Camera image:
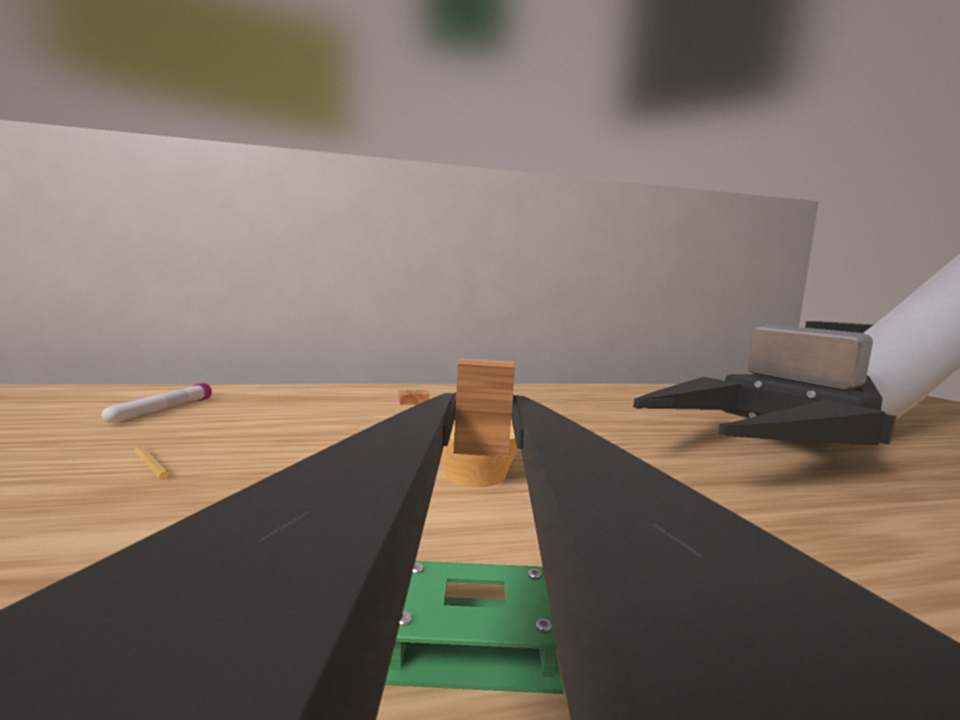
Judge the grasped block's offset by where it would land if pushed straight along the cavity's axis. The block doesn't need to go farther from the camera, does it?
No, it doesn't.
